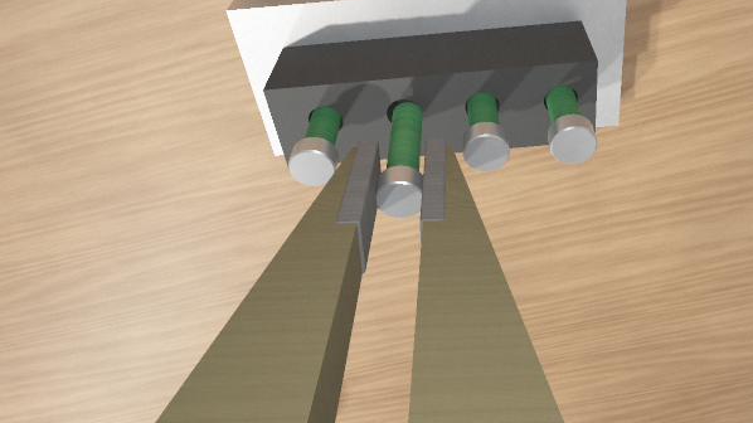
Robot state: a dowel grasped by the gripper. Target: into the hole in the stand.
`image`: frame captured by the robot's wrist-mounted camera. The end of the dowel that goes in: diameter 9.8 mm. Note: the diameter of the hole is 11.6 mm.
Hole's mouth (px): (403, 114)
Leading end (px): (407, 114)
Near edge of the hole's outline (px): (405, 99)
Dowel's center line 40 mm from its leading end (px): (400, 198)
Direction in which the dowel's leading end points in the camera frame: [-0.04, -0.60, 0.80]
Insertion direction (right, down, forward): [-0.04, -0.57, 0.82]
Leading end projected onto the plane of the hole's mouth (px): (408, 110)
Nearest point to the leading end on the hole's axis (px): (403, 117)
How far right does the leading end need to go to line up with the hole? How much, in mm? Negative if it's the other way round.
-1.3
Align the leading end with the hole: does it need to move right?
No
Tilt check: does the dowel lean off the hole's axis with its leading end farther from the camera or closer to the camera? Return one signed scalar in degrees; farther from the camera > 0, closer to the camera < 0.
-2
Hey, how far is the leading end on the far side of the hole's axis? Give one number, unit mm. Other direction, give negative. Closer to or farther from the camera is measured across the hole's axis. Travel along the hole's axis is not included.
-1.5
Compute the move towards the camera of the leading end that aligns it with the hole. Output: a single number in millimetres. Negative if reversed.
-1.5
